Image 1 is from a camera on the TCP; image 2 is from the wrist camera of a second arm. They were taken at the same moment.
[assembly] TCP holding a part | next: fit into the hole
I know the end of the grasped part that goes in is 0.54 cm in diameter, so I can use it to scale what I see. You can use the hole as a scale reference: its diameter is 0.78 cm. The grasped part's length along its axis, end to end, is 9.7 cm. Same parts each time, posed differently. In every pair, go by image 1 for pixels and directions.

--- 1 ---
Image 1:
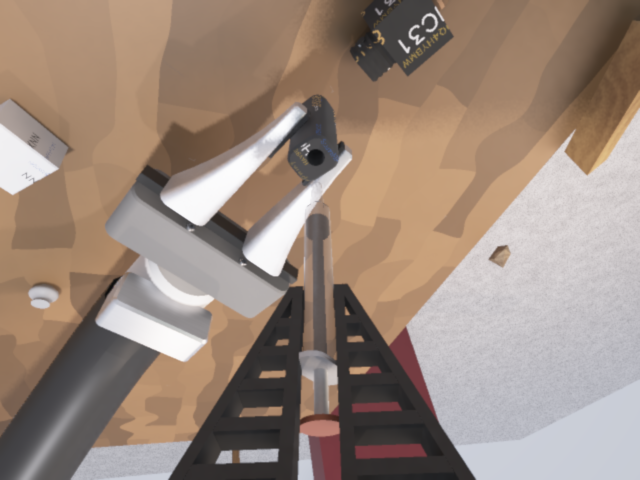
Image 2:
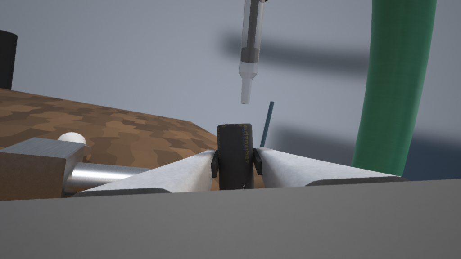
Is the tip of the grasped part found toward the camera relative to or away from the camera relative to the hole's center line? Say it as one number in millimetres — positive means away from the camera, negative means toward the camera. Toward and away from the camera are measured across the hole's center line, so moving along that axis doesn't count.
7.7
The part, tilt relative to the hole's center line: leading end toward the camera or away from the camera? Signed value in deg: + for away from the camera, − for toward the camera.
-10

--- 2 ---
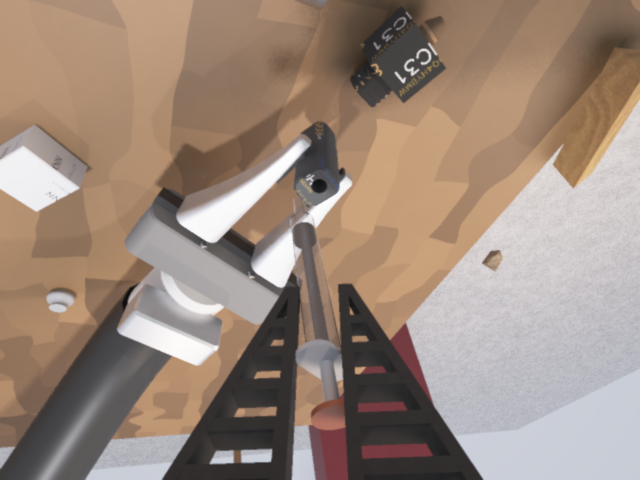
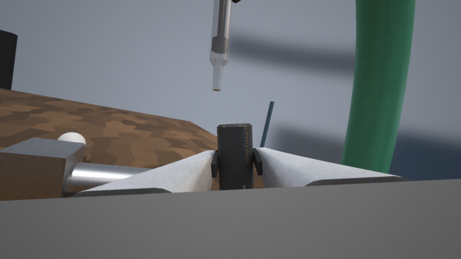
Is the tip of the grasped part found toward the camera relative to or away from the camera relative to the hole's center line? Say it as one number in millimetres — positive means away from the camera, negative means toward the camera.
-3.7
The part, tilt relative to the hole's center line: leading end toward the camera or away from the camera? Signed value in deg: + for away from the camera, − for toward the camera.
-1

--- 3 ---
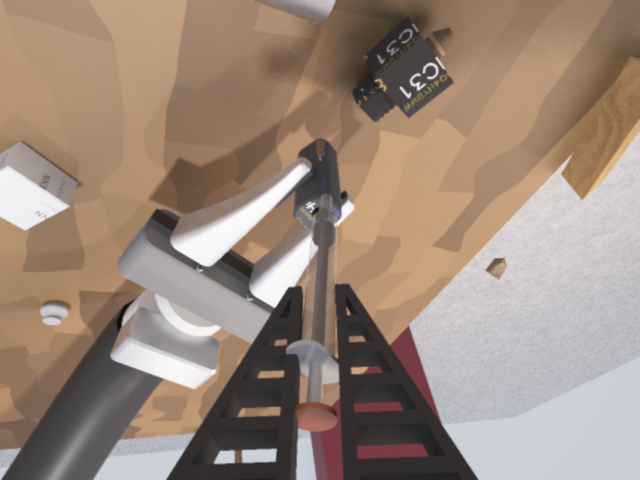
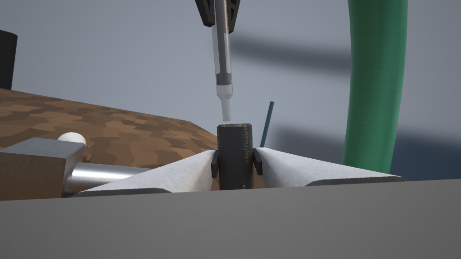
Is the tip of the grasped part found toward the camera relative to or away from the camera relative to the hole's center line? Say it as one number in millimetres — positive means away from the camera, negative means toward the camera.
-9.8
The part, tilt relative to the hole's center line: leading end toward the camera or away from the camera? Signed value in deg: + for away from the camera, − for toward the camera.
0

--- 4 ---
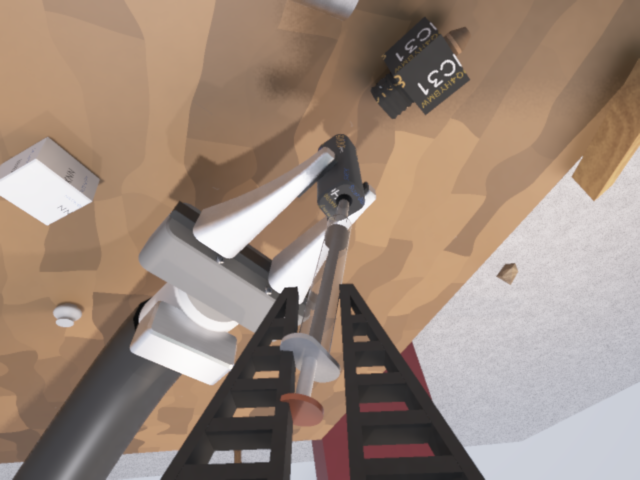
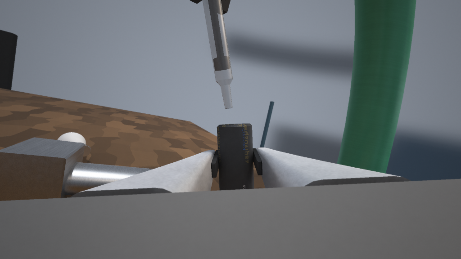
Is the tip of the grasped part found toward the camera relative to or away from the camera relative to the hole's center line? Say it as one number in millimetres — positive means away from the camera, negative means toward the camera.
-4.2

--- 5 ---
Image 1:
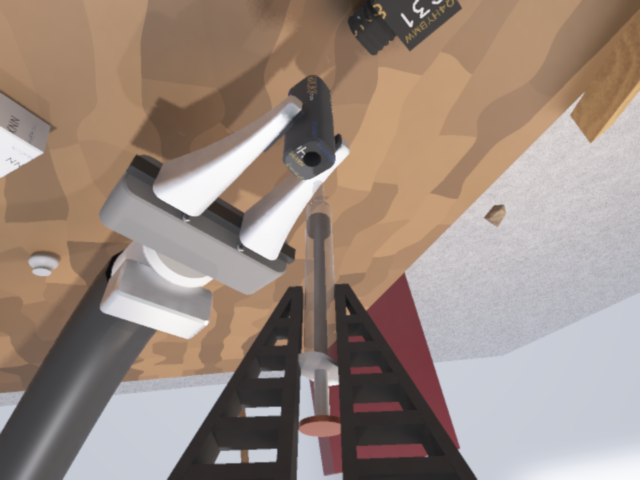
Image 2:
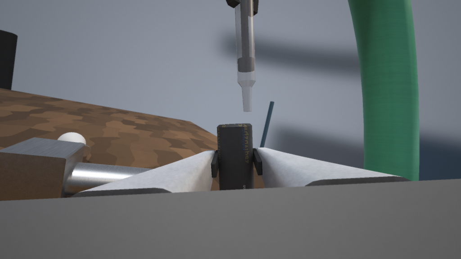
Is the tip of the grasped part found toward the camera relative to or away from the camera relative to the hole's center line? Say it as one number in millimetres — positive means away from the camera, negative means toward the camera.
7.7
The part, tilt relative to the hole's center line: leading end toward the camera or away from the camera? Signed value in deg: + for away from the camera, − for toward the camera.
0
